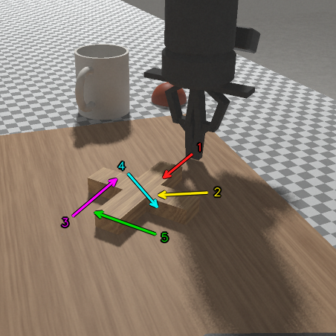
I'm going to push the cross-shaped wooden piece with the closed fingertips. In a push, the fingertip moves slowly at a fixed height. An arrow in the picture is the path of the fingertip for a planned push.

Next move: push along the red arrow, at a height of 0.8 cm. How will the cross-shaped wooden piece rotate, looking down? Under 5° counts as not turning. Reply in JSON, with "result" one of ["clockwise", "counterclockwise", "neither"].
{"result": "neither"}
